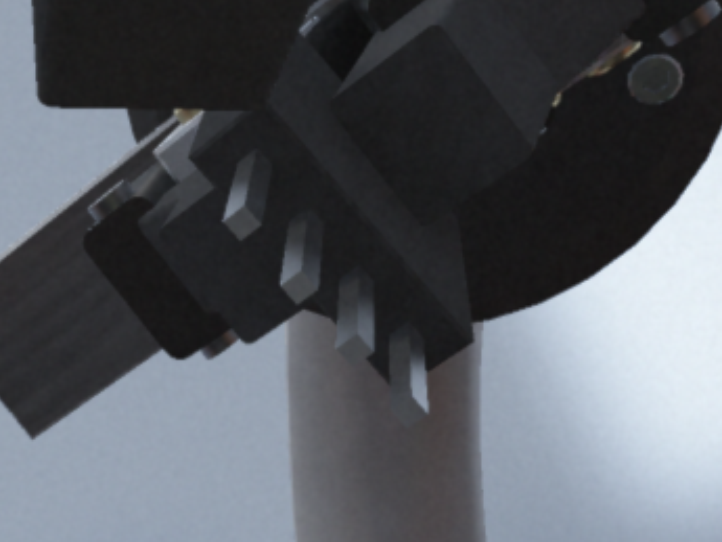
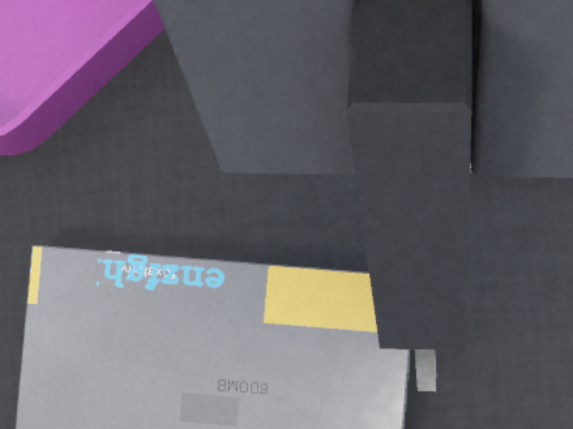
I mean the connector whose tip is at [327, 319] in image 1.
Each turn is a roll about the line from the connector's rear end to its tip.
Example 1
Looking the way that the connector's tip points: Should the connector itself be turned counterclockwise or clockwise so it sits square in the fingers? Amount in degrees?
1.2° counterclockwise
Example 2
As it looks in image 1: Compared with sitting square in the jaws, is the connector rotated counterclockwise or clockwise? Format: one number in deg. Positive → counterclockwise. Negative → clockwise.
1.2
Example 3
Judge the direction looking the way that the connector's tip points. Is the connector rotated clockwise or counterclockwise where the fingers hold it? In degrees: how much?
1.2° clockwise
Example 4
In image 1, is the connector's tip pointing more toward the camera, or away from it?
toward
